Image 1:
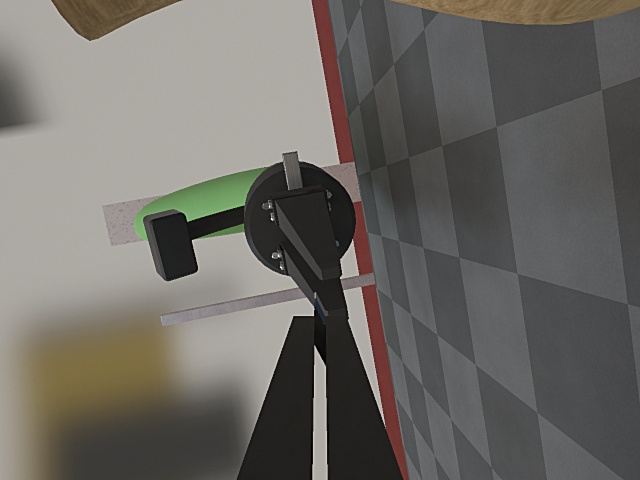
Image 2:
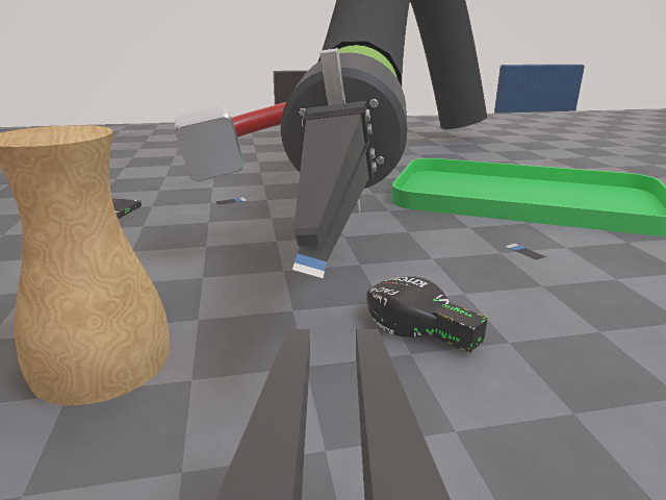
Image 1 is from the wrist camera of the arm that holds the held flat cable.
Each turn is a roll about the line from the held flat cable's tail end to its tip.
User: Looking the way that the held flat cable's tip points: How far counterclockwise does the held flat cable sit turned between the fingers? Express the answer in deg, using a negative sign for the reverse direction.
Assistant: 23.9
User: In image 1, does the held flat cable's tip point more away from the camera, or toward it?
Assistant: away
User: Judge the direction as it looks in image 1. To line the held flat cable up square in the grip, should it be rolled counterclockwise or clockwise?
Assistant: clockwise
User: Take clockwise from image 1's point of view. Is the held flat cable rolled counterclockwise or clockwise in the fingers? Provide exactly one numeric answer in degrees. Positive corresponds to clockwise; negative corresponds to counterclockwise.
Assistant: -23.9
